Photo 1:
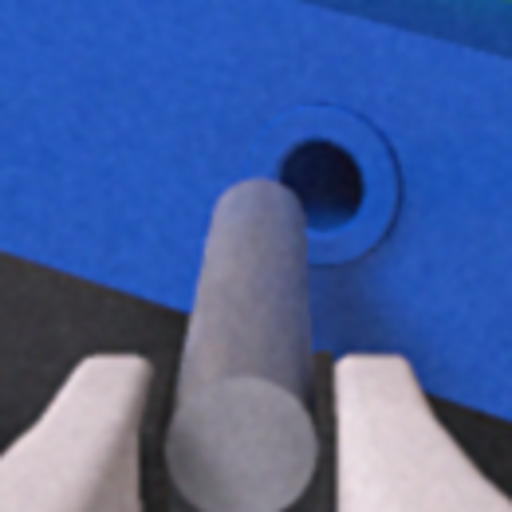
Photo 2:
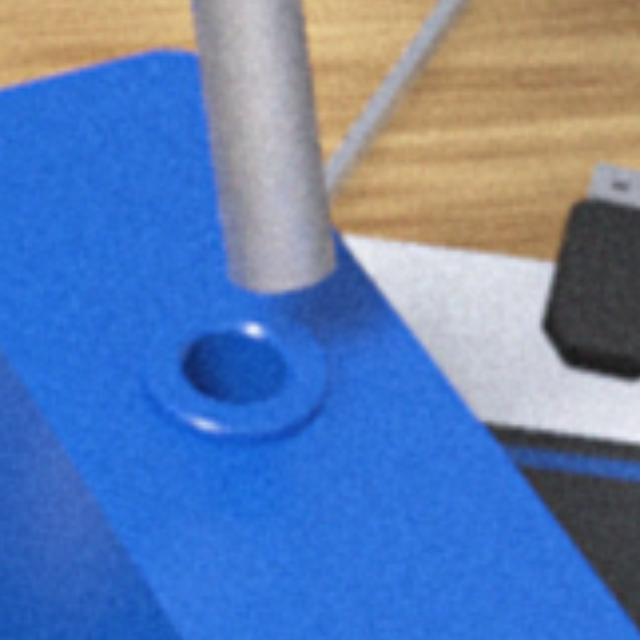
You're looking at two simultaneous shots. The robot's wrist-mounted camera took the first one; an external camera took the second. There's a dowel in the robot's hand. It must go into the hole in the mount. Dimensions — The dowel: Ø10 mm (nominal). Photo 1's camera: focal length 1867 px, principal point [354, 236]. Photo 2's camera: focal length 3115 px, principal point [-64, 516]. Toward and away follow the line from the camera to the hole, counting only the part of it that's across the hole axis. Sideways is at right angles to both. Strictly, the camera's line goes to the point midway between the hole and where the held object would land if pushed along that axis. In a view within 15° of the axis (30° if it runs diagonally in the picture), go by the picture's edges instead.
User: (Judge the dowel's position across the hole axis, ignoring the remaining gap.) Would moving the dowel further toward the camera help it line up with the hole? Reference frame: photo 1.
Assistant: Yes
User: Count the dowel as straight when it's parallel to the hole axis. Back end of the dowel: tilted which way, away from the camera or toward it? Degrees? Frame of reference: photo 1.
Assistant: Toward the camera, 19°
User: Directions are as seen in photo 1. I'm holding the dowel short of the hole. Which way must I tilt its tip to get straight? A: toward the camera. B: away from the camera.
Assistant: A
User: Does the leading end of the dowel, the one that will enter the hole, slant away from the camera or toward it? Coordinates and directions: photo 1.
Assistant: away
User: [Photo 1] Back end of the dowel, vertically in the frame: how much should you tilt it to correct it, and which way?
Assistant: 10°, up
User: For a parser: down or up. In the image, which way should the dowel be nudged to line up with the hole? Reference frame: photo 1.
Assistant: up
